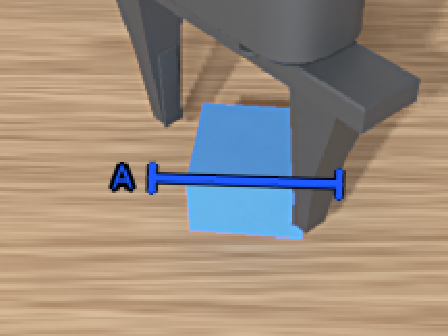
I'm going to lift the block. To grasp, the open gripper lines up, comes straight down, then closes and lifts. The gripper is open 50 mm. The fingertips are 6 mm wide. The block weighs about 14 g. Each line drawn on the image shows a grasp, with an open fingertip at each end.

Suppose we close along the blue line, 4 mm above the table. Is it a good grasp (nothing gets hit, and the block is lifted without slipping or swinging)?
Yes.
